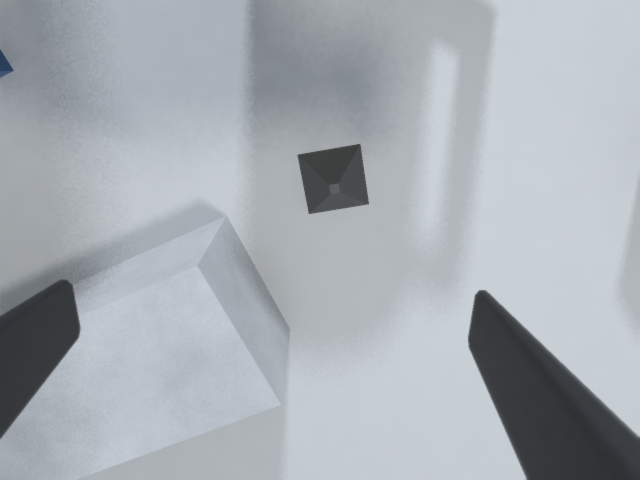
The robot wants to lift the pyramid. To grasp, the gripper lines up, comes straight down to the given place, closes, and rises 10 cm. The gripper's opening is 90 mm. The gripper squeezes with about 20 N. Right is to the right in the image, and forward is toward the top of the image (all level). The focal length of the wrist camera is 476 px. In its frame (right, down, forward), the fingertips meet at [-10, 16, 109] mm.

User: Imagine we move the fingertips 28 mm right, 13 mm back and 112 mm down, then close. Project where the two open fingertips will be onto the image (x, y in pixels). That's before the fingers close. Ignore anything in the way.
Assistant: [262, 208] and [459, 213]

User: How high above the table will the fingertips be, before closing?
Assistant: 9 mm

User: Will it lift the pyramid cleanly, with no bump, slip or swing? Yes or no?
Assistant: No
